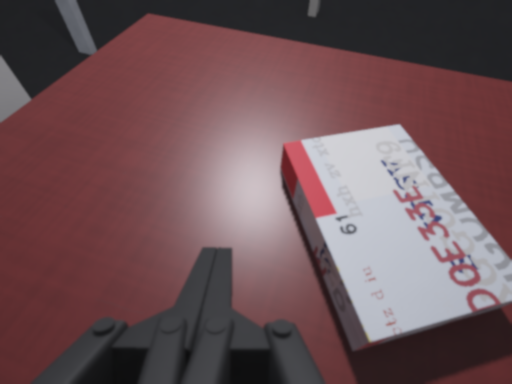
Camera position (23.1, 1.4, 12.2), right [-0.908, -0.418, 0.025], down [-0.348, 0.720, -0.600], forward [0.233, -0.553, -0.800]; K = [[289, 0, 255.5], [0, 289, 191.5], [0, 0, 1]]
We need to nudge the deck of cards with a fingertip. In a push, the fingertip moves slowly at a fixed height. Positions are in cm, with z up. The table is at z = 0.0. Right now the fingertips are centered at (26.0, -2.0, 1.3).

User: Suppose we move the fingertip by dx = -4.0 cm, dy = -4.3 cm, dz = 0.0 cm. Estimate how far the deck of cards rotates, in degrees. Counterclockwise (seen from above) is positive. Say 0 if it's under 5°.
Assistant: 0

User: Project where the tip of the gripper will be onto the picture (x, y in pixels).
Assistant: (345, 224)

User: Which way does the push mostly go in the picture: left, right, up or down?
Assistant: right

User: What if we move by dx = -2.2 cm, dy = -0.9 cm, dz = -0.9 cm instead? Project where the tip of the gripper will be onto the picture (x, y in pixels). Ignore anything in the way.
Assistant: (276, 284)

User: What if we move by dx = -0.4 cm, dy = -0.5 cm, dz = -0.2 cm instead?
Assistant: (233, 267)

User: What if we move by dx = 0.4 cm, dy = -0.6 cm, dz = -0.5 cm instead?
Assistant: (216, 259)
